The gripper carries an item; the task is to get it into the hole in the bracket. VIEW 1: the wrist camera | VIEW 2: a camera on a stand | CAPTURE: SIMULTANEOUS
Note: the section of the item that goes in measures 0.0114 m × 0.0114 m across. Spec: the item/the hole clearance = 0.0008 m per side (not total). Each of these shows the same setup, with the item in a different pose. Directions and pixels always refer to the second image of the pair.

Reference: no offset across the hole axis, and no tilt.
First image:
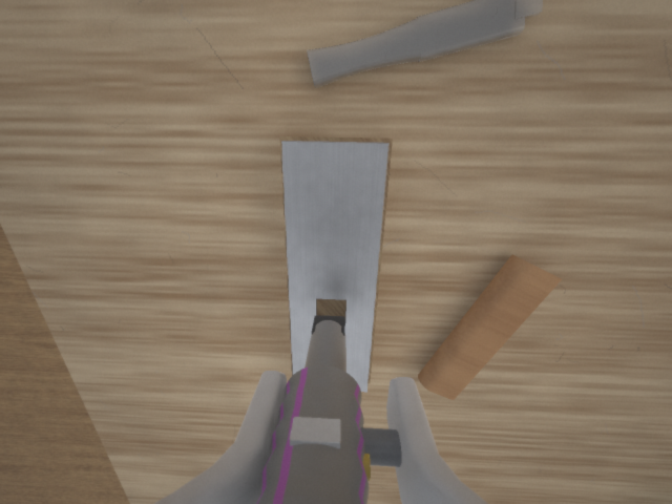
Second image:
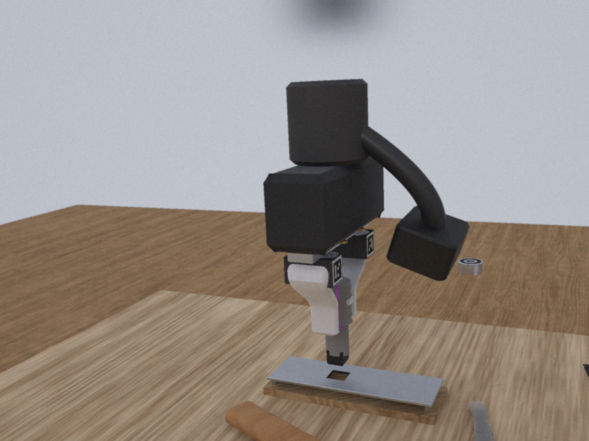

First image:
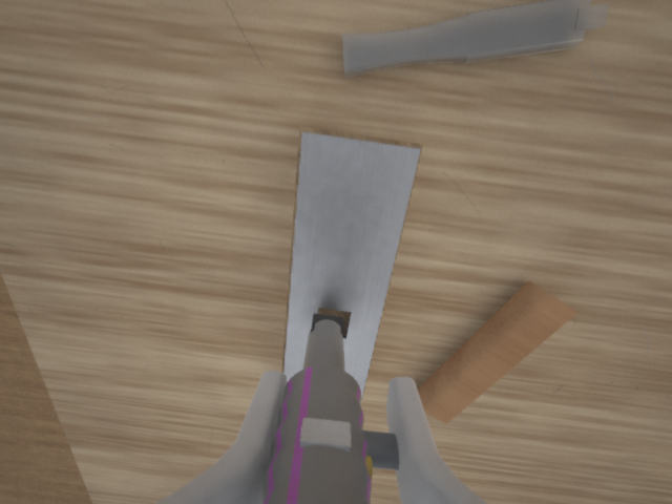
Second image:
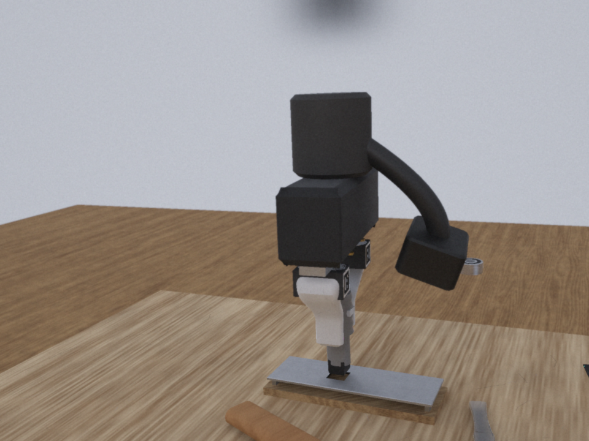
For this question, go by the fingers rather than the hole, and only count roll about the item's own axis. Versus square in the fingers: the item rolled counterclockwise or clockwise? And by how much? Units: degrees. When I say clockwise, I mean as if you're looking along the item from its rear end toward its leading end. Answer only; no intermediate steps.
Clockwise, 8 degrees

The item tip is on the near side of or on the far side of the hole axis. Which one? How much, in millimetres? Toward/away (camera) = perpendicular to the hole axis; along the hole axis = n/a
Far side, 2.2 mm

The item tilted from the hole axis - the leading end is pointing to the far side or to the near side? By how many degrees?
Far side, 2 degrees

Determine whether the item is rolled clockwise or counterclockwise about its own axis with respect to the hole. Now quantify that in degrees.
Clockwise, 1 degree

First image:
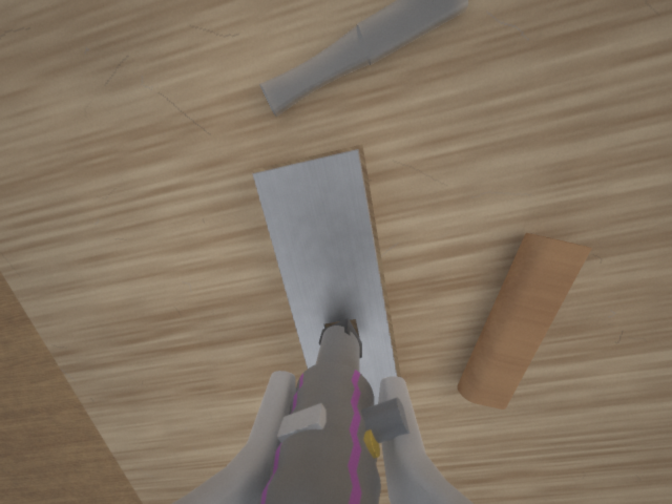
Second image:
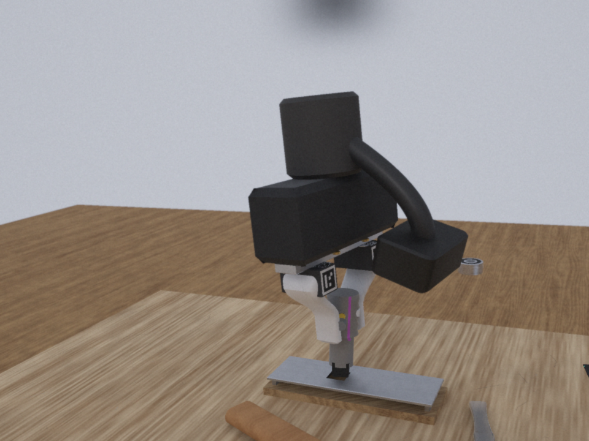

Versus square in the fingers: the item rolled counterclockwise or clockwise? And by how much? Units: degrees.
Counterclockwise, 30 degrees

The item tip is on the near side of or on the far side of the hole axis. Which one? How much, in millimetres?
Near side, 0.8 mm

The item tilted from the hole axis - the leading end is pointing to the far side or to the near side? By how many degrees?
Near side, 1 degree

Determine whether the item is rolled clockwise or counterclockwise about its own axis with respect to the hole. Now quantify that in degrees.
Counterclockwise, 17 degrees

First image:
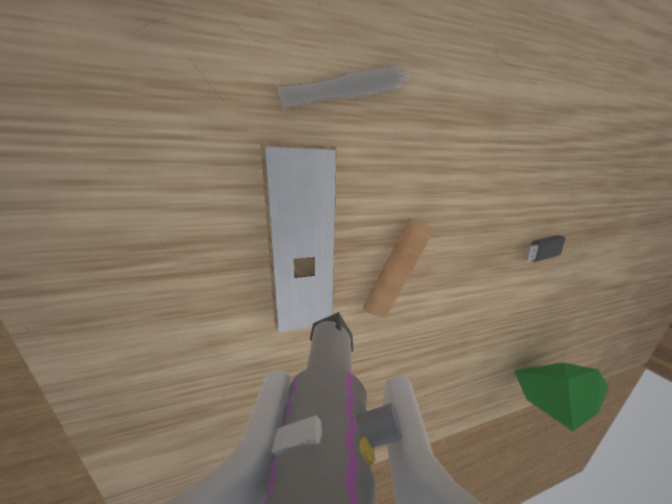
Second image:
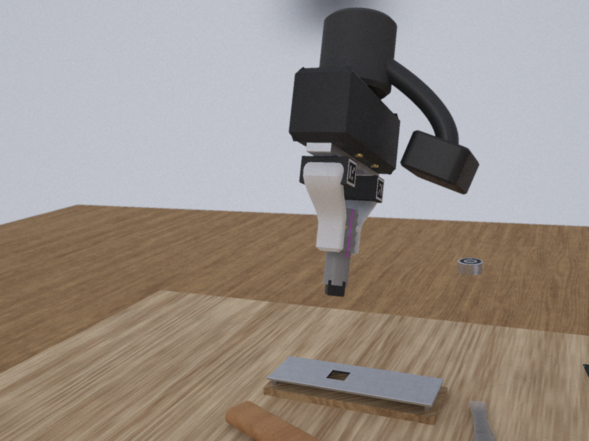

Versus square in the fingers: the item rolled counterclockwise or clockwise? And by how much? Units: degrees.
Counterclockwise, 29 degrees

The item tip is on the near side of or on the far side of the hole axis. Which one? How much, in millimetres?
Near side, 1.3 mm

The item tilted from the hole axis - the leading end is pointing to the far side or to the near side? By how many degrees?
Near side, 17 degrees

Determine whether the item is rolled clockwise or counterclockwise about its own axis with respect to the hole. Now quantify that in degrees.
Counterclockwise, 29 degrees
